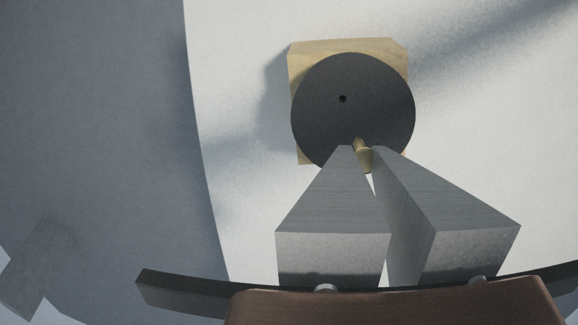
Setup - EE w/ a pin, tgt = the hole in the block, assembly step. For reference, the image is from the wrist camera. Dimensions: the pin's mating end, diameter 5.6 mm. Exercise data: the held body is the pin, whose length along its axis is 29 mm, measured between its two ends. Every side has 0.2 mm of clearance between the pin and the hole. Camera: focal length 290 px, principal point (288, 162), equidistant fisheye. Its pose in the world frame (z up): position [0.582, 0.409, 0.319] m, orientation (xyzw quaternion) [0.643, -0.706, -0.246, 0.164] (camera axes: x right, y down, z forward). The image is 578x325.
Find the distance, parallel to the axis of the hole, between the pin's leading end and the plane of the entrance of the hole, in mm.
Can't tell exactly when looking along the axis: roughly 72 to 97 mm. A look from the side would help.
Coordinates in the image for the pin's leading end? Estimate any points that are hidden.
(356, 137)
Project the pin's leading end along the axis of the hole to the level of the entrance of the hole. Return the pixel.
(344, 99)
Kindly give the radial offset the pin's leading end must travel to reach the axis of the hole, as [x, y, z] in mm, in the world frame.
[0.2, 1.1, 0.0]
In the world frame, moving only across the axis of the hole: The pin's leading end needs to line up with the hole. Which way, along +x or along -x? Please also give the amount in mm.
+x, 0.2 mm
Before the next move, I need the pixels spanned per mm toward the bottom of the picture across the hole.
1.2
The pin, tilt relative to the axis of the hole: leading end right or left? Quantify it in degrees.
Left, 1°
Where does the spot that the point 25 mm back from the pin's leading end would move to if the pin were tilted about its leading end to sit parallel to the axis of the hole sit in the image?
(362, 157)
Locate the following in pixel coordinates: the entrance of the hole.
(342, 98)
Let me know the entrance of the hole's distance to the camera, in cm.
23.4 cm
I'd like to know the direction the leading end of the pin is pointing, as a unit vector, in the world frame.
[-0.13, 0.02, -0.99]
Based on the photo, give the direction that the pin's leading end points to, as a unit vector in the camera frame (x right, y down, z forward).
[0.08, -0.44, 0.89]
